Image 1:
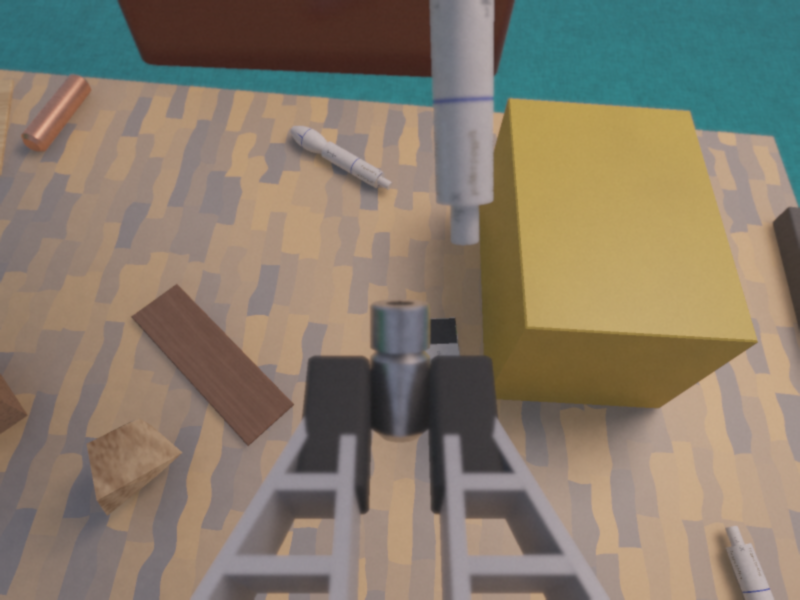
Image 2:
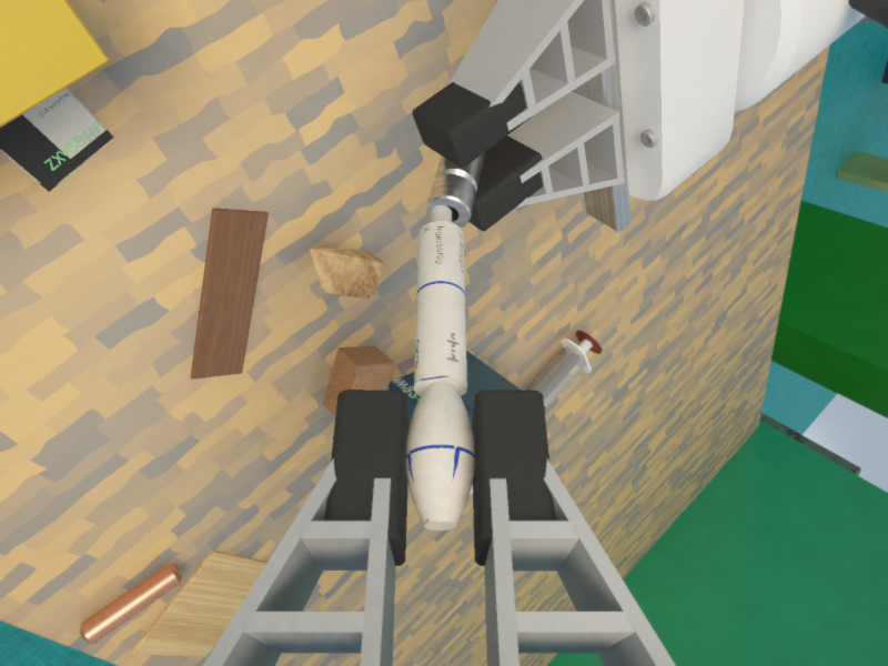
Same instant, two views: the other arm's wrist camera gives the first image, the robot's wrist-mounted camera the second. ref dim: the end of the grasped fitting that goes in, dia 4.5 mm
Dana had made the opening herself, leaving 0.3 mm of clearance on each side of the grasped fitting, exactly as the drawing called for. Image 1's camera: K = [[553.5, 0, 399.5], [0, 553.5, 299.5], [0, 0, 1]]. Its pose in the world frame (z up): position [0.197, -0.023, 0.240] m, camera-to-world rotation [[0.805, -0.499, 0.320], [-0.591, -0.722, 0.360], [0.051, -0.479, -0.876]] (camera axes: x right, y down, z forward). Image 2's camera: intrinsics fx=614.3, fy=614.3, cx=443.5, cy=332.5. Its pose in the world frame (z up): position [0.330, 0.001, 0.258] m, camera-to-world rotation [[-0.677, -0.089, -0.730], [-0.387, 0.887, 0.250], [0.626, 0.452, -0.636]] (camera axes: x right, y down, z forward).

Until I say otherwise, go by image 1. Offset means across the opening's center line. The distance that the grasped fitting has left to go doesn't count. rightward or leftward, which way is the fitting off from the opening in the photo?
rightward
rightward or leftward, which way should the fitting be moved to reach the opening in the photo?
leftward
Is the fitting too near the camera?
Yes
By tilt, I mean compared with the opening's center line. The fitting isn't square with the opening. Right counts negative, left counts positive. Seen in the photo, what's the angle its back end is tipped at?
2°
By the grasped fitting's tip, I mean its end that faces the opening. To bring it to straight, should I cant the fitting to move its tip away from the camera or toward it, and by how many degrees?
Tip toward the camera, 11°
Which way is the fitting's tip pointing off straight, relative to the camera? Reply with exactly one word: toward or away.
away
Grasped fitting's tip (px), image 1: [464, 241]
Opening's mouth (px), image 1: [399, 303]
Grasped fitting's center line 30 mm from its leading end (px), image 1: [462, 42]
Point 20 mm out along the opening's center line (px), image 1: [399, 186]
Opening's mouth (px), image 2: [448, 213]
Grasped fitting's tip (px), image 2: [441, 212]
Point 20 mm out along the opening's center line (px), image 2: [431, 280]
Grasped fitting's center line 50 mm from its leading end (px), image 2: [440, 434]
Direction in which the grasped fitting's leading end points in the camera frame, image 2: [0.00, -0.83, 0.55]
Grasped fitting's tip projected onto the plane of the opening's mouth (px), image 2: [450, 177]
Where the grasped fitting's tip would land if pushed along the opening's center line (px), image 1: [463, 306]
